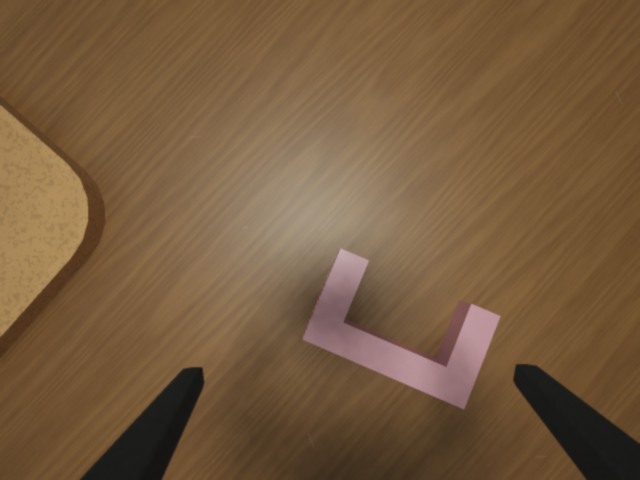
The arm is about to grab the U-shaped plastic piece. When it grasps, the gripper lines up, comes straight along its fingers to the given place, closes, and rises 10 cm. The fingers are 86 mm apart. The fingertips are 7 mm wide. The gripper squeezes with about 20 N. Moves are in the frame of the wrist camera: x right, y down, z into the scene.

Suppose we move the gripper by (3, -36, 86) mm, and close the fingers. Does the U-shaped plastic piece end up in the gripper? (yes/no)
no
